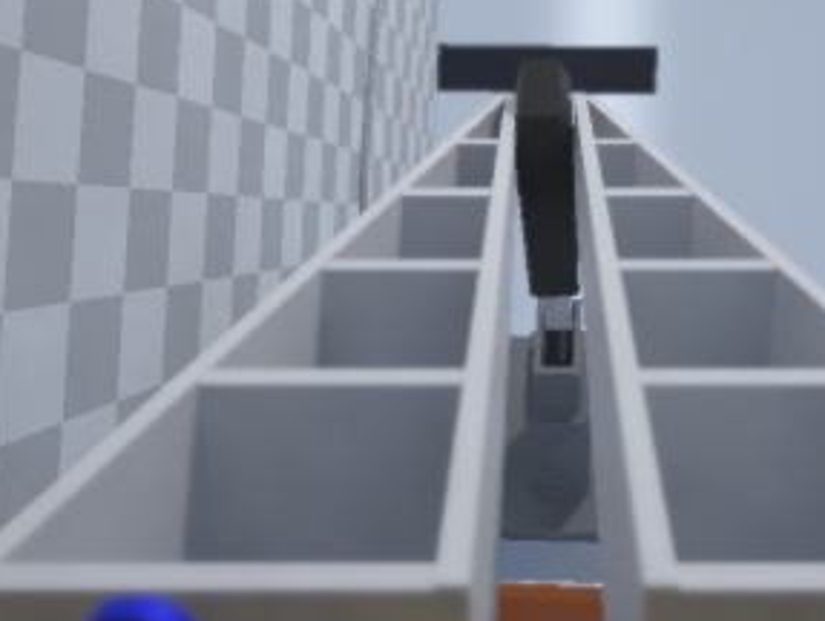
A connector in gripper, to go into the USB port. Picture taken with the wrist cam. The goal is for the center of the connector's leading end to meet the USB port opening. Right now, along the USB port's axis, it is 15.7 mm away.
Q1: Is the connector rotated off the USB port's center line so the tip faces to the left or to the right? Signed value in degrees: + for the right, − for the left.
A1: 2
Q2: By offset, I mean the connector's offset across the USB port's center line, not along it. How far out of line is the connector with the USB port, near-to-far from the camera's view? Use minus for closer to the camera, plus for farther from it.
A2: -3.6 mm
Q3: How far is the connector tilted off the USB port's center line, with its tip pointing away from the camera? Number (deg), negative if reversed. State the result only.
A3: -1
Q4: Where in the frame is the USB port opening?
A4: [558, 334]
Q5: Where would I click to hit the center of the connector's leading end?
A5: [558, 299]
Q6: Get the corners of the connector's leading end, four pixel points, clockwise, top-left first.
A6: [544, 270], [571, 269], [572, 329], [544, 330]
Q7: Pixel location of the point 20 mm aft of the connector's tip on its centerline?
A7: [551, 218]
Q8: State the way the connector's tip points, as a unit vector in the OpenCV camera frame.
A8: [0.06, 0.72, 0.69]
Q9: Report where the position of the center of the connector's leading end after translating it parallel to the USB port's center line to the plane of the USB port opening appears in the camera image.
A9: [559, 352]
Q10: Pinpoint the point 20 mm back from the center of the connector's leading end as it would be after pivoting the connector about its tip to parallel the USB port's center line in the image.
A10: [557, 220]
